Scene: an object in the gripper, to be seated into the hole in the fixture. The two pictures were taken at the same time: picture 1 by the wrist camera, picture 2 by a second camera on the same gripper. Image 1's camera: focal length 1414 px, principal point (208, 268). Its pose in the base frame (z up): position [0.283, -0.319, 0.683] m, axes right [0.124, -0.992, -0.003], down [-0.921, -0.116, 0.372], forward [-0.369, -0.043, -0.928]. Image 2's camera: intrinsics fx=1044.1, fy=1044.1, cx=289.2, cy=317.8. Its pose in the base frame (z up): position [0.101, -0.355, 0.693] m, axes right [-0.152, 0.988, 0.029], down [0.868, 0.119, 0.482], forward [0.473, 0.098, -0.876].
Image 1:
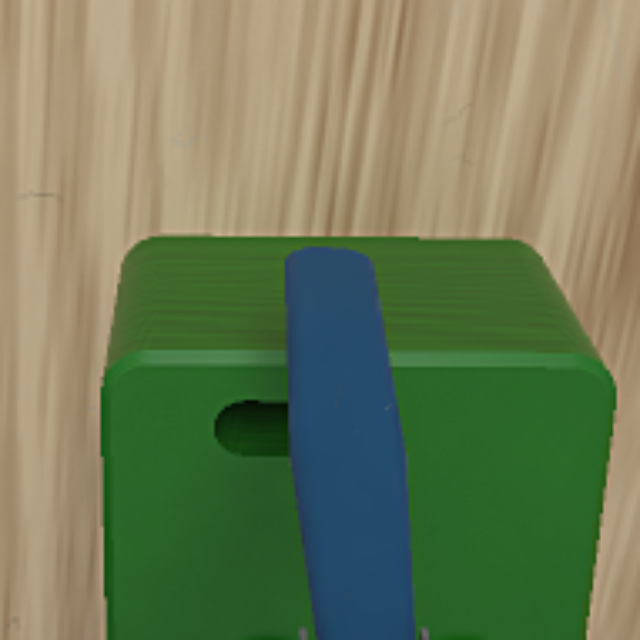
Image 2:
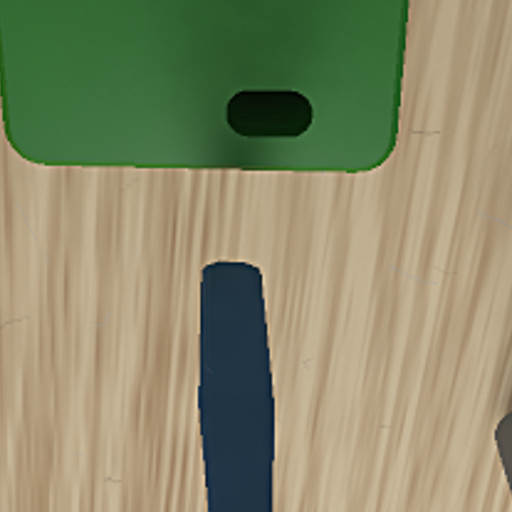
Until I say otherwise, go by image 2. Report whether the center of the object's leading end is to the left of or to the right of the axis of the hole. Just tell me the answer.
Left
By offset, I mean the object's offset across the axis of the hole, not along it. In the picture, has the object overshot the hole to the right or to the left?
It has overshot to the left.
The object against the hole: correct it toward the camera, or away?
toward the camera
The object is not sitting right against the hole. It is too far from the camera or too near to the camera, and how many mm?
Too far from the camera, by 34.3 mm.
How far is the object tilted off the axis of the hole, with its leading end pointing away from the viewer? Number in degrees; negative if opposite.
+1.9
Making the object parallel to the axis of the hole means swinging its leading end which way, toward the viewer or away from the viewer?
Toward
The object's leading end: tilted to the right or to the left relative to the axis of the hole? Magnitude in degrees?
Left, 2.0°
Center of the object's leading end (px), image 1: (328, 256)
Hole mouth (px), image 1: (270, 428)
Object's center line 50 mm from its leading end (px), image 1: (343, 415)
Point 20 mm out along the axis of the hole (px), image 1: (275, 489)
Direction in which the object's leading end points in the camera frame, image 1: [0.04, -0.40, 0.91]
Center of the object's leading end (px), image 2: (231, 267)
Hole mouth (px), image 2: (269, 114)
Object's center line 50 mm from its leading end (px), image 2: (235, 377)
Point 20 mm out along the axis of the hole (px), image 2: (270, 144)
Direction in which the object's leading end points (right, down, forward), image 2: [-0.07, -0.45, 0.89]
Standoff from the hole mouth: 7.0 mm
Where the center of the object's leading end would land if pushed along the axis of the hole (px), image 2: (231, 254)
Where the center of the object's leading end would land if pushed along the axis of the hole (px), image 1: (324, 240)
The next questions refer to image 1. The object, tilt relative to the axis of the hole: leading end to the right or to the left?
Right
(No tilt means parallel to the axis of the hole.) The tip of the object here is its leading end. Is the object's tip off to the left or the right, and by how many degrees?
The right, 2.3°
